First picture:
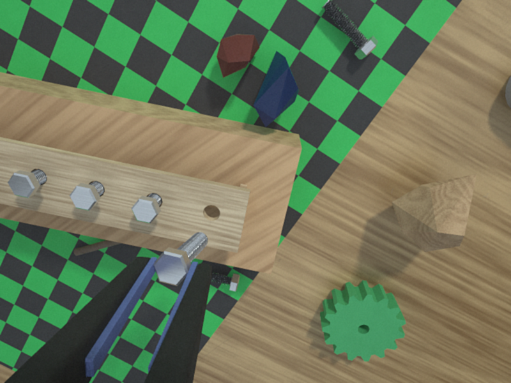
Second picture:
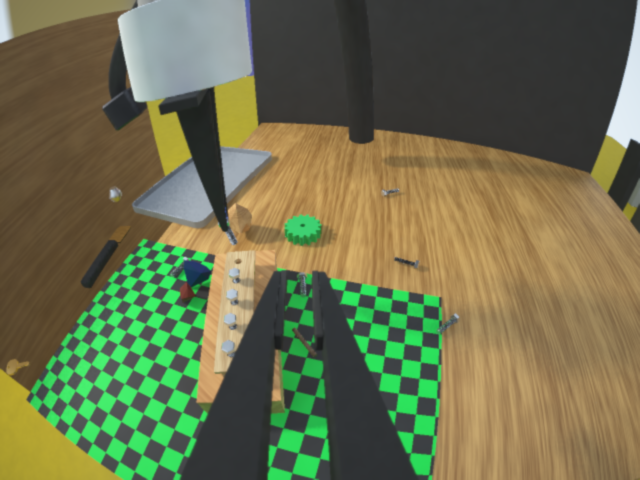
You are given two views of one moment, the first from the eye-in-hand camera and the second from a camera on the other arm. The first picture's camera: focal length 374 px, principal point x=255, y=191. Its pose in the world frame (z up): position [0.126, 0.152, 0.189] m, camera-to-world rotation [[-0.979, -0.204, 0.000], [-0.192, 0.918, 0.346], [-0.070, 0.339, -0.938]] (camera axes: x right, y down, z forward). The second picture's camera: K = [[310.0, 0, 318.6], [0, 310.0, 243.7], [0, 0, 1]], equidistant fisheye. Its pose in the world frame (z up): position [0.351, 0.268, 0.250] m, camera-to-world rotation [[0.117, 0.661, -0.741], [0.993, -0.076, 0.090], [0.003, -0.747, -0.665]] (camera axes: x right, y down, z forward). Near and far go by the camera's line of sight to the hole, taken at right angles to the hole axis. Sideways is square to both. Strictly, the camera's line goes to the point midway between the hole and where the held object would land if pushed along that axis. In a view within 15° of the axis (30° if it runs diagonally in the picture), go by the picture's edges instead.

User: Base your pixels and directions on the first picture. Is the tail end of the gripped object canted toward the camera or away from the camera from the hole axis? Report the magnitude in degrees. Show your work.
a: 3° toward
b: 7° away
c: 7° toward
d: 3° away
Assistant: Leading end at x=200, y=239
20 mm back along its center line: x=180, y=258
If it were straight, that would be at x=186, y=269
The difference has a component of 7.2 px toward the camera
At about 2.81 px/mm, that's 7.2 / 2.81 = 2.6 mm
Its tail end leans asin(2.6 / 20) = 7° that way, so its leading end points away from the camera
Final answer: c

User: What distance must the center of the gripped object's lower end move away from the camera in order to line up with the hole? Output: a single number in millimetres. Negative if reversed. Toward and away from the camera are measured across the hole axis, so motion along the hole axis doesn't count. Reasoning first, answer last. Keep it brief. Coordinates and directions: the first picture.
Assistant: The first picture: leading end at x=200, y=239, hole at x=211, y=213
The second picture: leading end at x=234, y=242, hole at x=238, y=261
Let g be the gap along the axis, d the offset away from the first picture's camera, and s the offset to the right in the first picture
s ≈ 0.3 mm
In the first picture it looks 10.3 mm out along the axis: 0.43 g + 0.9 d = 10.3
In the second picture it looks 16.7 mm out along the axis: 0.73 g - 0.31 d + 0.61 s = 16.7
Solving: g = 22.8 mm, d = 0.5 mm
Final answer: -0.5
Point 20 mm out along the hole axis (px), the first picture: x=201, y=234
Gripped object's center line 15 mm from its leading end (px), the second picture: x=228, y=231
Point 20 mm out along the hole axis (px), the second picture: x=234, y=245
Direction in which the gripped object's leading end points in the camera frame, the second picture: [0.14, 0.64, 0.75]
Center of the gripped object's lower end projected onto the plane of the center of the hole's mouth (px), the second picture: x=238, y=261
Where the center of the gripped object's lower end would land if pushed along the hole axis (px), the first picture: x=211, y=214
